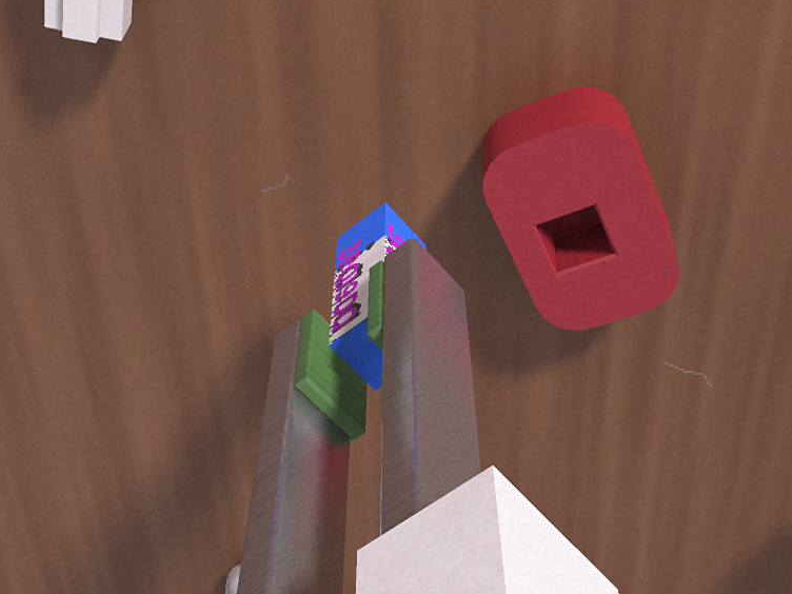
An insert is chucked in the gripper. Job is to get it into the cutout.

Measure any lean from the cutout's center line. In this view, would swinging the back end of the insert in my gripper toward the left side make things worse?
No
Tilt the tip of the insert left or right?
Right
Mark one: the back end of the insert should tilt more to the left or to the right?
left
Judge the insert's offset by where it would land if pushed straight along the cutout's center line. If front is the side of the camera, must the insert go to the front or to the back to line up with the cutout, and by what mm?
To the back, 8 mm.
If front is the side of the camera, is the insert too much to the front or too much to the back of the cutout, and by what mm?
Too much to the front, 8 mm.
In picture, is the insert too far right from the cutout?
No
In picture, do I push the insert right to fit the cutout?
Yes
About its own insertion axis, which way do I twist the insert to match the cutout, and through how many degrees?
Clockwise, through 15.3 degrees.
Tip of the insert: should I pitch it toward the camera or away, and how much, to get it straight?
Toward, 4.4°
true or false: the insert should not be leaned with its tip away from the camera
true
